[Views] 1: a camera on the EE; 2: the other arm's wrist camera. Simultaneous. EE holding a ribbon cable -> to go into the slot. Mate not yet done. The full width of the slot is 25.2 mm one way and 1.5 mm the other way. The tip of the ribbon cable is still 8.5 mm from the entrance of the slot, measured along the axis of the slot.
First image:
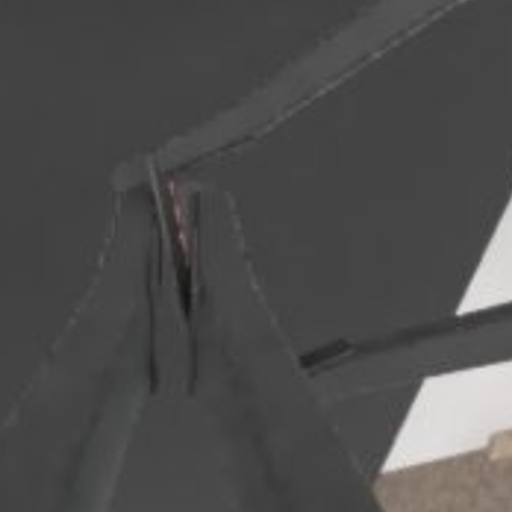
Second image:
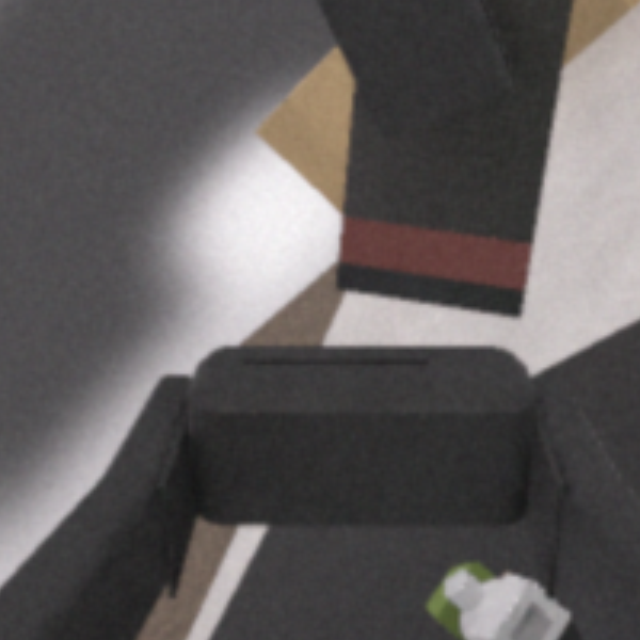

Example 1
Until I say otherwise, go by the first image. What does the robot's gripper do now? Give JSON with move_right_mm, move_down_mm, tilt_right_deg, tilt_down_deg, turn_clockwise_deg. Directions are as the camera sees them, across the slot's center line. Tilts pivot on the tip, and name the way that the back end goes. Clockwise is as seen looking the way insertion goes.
{"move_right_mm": 5.0, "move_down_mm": 10.9, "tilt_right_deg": 5, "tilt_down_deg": 4, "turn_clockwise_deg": -11}
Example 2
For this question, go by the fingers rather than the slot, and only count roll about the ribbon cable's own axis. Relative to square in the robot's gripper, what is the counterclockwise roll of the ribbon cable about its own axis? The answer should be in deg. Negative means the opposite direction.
14
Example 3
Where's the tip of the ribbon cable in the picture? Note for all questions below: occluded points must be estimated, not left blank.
(185, 251)
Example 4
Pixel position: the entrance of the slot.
(211, 307)
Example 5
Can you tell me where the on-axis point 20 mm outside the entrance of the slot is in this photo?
(215, 316)
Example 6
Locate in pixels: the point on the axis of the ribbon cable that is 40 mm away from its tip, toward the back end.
(167, 240)
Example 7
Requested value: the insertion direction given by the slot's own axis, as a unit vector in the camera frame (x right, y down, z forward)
[0.00, 0.09, 1.00]
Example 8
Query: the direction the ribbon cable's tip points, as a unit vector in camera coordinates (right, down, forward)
[0.08, 0.15, 0.99]
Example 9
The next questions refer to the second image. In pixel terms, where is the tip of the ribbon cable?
(427, 303)
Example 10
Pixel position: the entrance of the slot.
(336, 360)
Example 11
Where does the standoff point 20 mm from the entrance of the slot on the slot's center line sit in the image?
(335, 219)
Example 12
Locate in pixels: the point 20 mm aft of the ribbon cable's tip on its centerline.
(446, 152)
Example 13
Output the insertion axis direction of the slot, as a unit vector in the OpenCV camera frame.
[0.00, 0.90, 0.43]
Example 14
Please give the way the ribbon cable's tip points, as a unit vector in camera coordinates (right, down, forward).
[-0.09, 0.92, 0.39]
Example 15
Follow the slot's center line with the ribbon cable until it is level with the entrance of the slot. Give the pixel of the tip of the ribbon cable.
(425, 360)
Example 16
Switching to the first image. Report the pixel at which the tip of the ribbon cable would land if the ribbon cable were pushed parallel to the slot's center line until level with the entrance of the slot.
(185, 250)
